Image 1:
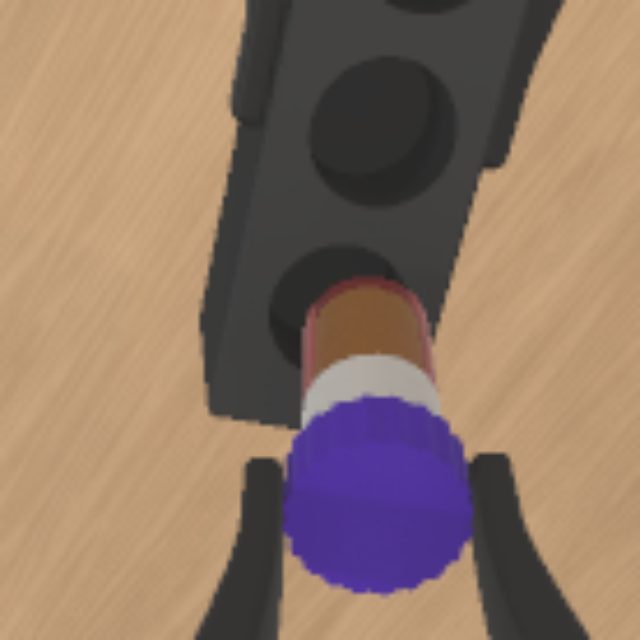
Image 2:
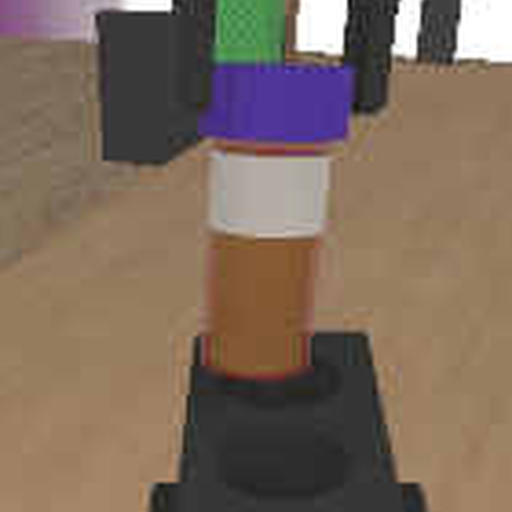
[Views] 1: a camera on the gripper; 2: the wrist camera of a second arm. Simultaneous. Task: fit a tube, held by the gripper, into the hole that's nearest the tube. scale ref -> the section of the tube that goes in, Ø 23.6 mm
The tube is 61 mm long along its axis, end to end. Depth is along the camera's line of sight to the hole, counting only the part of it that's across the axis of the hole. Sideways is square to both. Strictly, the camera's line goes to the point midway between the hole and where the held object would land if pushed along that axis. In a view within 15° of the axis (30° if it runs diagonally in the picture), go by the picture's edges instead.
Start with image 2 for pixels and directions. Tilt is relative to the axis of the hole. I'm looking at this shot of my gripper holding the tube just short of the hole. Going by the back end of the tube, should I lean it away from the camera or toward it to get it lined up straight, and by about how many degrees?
Toward the camera, 10.1°

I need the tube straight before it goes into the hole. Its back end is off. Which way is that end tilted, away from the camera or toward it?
Away from the camera.

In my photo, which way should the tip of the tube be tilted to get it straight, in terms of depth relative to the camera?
Away from the camera

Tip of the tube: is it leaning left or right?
Left.

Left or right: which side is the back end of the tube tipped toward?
Right

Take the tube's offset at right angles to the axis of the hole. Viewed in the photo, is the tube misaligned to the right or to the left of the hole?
Left

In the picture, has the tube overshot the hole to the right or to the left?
It has overshot to the left.

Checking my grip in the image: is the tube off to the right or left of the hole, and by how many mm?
Left, 5.6 mm

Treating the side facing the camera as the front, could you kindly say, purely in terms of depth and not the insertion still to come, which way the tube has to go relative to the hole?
Toward the front
